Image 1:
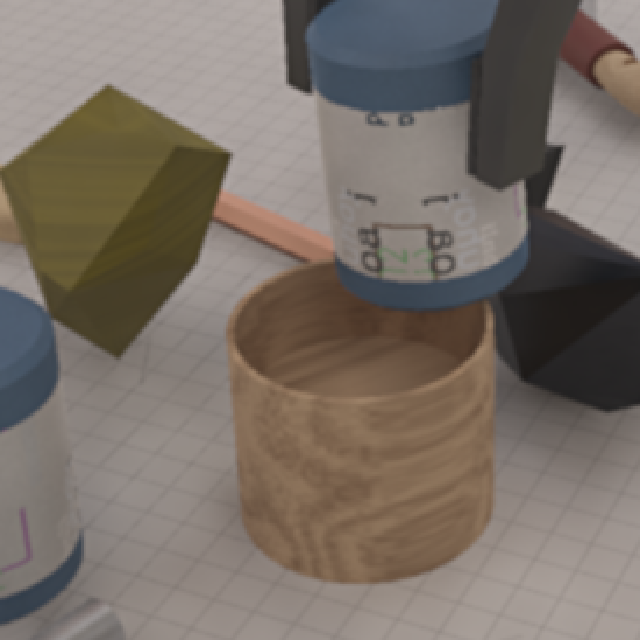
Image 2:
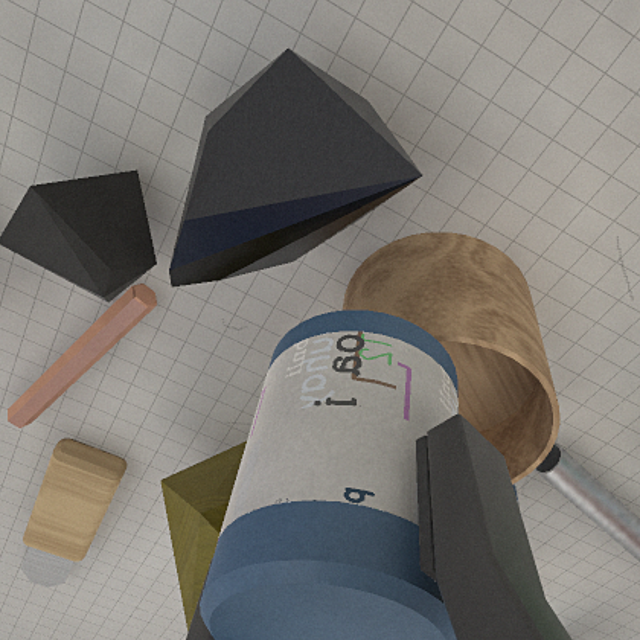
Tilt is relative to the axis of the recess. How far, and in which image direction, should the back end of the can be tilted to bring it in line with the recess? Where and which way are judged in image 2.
1.8° to the right
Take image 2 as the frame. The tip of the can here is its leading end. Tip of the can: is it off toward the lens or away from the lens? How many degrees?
Toward the lens, 3.8°
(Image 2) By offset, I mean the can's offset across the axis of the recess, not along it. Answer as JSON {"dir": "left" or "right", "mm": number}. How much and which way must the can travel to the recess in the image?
{"dir": "right", "mm": 16.7}
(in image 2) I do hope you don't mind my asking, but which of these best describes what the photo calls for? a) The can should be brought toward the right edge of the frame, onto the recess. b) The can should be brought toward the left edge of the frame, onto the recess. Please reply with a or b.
a
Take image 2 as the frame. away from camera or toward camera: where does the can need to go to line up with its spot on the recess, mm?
away from camera, 15.8 mm
